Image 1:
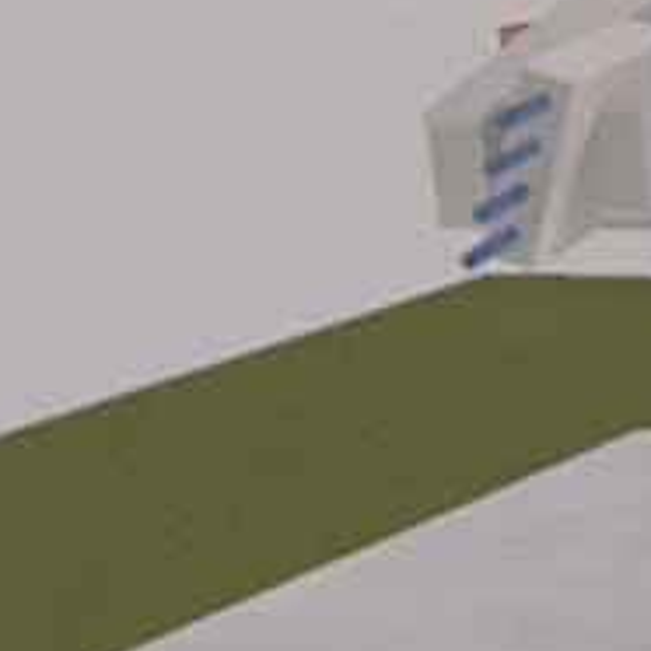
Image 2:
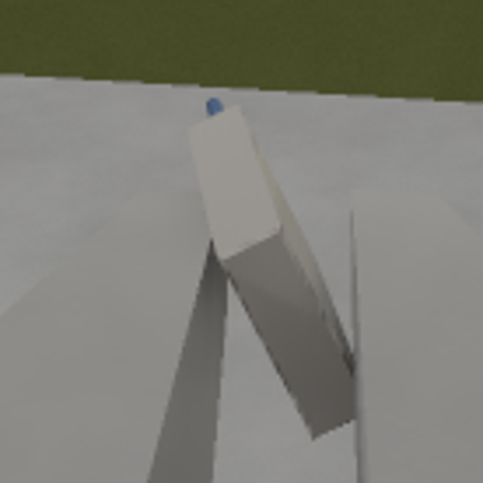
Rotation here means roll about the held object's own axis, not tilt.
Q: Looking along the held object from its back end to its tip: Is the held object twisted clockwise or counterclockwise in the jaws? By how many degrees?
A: 24° counterclockwise
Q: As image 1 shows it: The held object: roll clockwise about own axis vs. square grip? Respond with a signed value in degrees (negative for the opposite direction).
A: +24
